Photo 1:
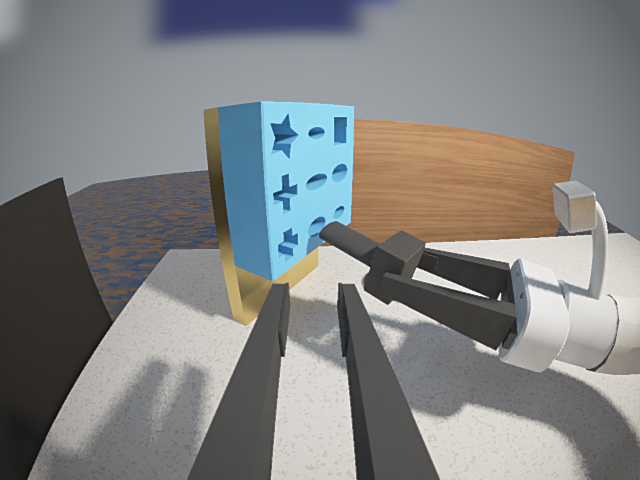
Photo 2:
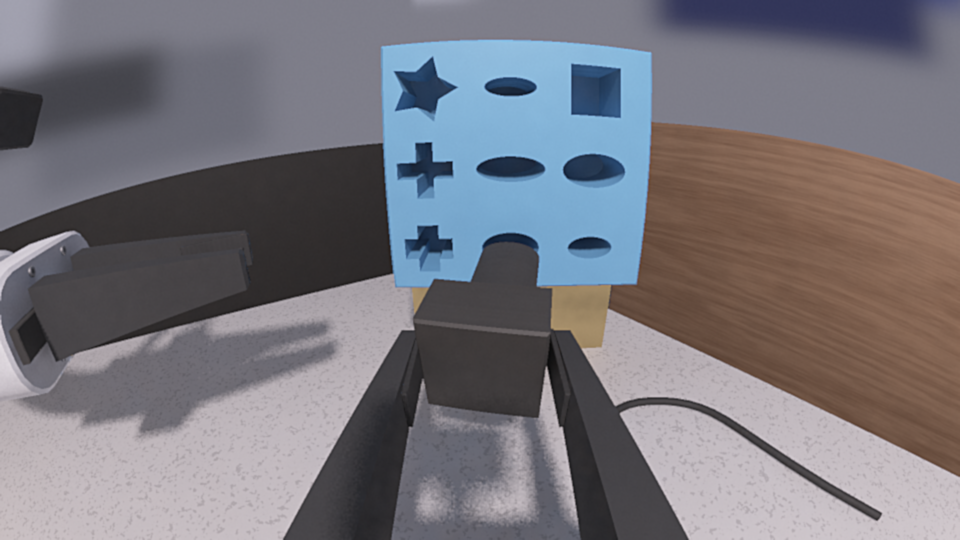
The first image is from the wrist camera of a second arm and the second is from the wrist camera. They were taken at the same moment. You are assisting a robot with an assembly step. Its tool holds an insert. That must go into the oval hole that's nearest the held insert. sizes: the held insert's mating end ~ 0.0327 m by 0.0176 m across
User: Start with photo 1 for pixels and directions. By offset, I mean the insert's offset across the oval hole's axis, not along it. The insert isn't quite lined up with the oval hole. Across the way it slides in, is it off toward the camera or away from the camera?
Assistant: toward

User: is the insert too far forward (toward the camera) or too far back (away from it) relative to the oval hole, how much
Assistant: too far forward, 1 mm

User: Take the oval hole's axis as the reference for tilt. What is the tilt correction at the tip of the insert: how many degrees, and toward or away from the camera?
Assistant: 5° toward the camera

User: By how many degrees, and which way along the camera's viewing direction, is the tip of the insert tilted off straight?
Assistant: 5° away from the camera

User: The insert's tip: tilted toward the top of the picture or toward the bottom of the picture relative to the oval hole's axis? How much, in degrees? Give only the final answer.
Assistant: 13° up

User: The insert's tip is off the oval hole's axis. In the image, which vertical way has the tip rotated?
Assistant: Up
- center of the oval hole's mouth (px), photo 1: [317, 226]
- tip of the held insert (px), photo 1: [329, 230]
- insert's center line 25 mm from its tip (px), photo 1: [349, 241]
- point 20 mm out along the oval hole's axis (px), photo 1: [334, 230]
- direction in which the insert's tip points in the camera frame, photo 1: [-0.73, -0.43, 0.53]
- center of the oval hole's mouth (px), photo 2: [510, 247]
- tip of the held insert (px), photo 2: [510, 256]
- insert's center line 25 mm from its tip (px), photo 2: [504, 280]
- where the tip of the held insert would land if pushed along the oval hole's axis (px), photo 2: [508, 248]
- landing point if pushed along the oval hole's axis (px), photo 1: [316, 226]
